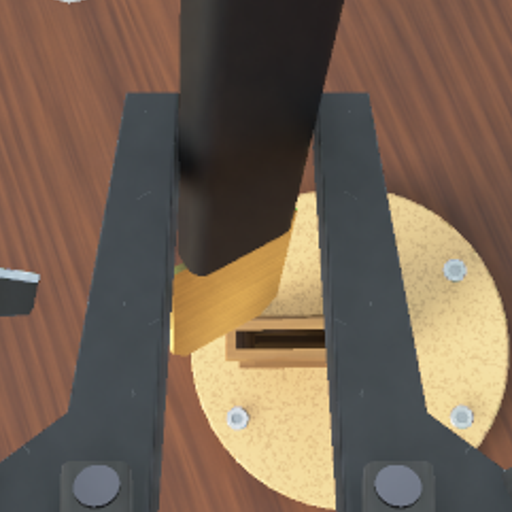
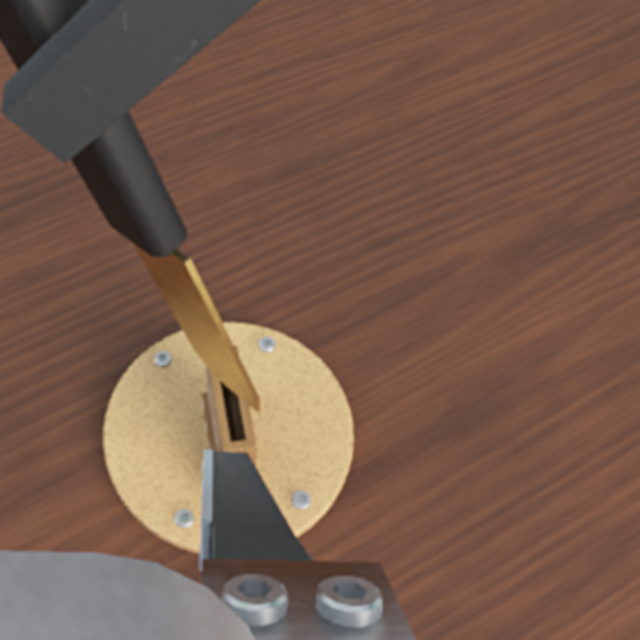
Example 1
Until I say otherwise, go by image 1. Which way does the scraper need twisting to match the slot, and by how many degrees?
Clockwise, 31°
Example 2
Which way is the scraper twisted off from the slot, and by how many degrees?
Counterclockwise, 31°
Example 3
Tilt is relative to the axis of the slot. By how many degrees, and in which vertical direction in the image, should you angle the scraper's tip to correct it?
17° up
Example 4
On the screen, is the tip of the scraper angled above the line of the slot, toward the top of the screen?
No
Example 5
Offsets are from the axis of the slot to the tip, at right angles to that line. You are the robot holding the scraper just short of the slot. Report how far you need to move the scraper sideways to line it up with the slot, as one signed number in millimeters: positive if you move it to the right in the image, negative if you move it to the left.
+12.4 mm
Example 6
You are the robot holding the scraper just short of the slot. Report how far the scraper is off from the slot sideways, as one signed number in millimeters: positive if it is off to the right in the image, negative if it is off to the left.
-12.4 mm
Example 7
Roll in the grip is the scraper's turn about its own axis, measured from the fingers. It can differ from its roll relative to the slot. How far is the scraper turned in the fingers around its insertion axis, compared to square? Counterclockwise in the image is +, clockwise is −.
31°
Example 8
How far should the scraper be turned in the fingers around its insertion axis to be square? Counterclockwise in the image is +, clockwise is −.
-31°
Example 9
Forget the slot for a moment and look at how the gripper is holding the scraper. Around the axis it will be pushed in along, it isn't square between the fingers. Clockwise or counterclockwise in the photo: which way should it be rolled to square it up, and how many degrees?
clockwise, 31 degrees
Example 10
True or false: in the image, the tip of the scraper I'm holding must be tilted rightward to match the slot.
True
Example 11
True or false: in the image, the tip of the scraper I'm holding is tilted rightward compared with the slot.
False
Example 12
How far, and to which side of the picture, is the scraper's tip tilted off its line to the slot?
12° to the left
